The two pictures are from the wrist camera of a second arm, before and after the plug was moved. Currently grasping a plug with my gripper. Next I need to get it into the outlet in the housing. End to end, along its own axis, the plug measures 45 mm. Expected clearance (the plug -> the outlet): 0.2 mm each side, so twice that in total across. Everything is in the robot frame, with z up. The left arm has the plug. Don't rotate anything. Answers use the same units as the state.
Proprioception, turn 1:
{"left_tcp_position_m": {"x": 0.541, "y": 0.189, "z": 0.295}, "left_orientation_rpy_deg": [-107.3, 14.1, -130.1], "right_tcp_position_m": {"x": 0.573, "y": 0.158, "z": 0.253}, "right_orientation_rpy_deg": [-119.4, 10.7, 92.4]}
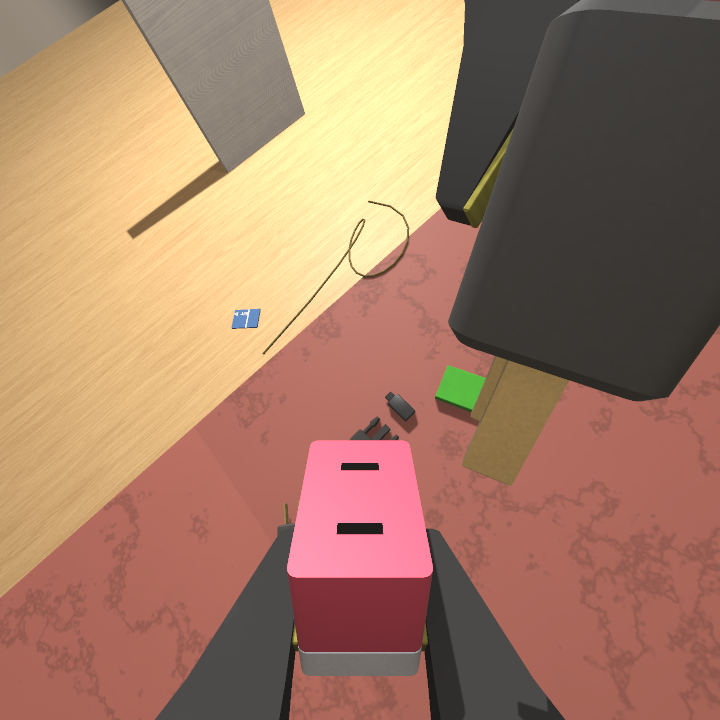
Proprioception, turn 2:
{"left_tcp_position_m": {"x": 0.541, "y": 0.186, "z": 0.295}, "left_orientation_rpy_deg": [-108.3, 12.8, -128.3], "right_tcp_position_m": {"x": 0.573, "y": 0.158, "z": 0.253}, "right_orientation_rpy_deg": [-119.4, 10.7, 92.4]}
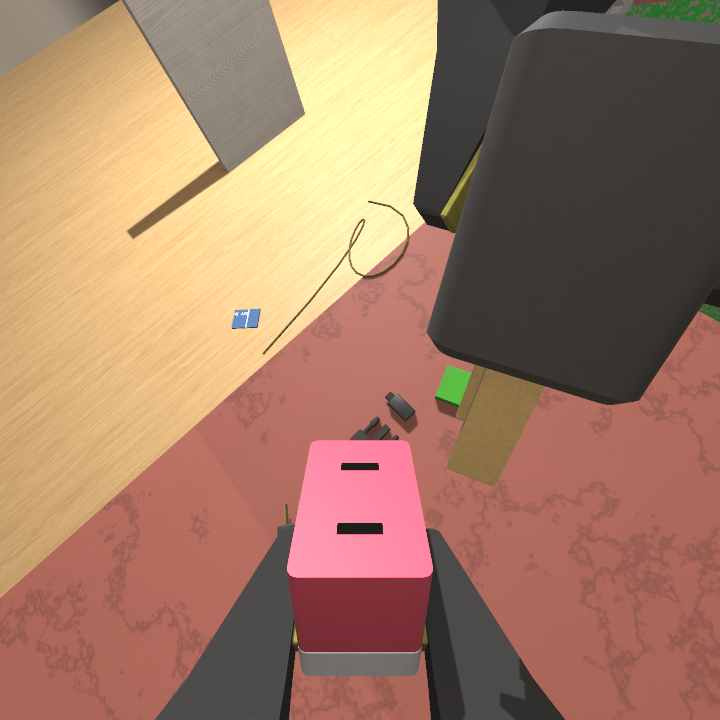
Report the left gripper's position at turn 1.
{"x": 0.541, "y": 0.189, "z": 0.295}

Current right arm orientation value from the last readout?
[-119.4, 10.7, 92.4]
